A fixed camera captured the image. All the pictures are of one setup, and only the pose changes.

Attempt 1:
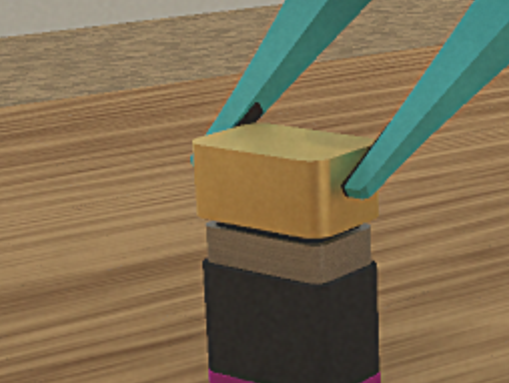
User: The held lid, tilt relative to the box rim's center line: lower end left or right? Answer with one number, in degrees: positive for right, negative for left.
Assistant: 0
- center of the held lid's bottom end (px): (287, 215)

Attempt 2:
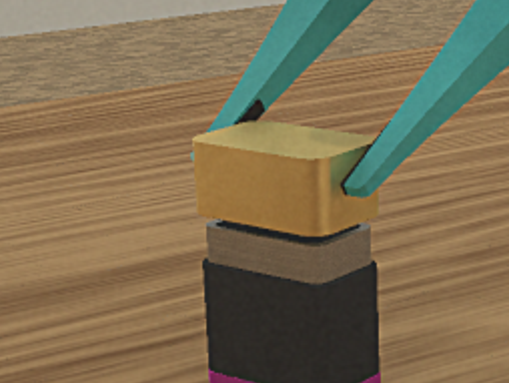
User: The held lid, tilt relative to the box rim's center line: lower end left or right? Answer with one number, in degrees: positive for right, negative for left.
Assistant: 0
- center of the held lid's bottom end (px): (287, 213)

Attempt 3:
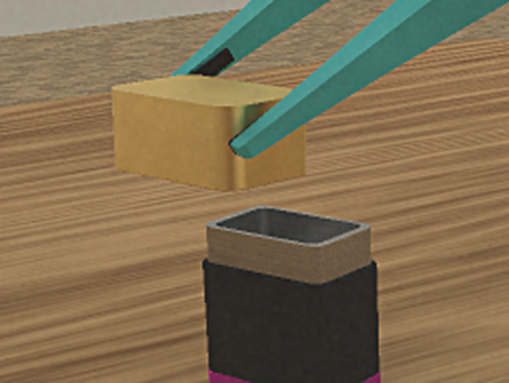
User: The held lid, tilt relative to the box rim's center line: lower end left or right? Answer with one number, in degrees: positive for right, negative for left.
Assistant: -1
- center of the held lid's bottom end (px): (209, 170)
